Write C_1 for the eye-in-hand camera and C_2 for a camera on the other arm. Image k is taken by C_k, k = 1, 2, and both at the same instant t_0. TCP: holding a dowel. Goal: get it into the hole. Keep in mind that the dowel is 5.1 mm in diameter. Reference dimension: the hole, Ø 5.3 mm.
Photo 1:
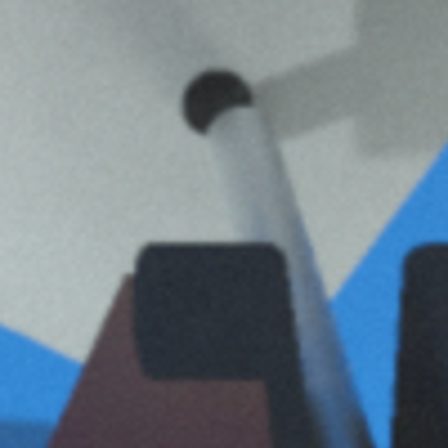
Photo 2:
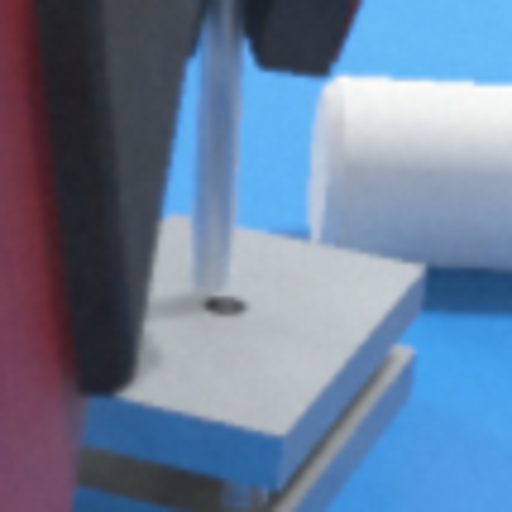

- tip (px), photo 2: (210, 284)
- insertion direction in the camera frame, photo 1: [-0.14, -0.64, 0.76]

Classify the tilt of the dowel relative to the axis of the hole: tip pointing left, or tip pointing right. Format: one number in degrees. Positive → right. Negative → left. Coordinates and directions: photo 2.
2

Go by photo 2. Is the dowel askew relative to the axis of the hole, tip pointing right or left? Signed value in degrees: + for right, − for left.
2
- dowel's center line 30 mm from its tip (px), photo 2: (222, 31)
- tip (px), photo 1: (241, 138)
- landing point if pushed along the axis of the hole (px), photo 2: (209, 299)
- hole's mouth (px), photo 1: (217, 103)
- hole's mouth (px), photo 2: (225, 305)

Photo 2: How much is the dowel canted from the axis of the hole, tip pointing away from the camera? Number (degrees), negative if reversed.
-6

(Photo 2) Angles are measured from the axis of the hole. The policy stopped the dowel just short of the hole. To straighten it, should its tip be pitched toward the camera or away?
Its tip should be pitched away from the camera.
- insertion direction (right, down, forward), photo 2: [-0.11, 0.96, 0.25]
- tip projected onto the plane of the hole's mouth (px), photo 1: (237, 127)

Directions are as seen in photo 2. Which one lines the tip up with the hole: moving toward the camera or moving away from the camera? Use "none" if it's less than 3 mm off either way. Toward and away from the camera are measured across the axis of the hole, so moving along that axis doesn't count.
none

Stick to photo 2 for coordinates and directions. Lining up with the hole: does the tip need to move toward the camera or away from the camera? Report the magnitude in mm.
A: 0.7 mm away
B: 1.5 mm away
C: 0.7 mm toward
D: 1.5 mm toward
D
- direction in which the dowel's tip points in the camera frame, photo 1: [-0.15, -0.72, 0.68]
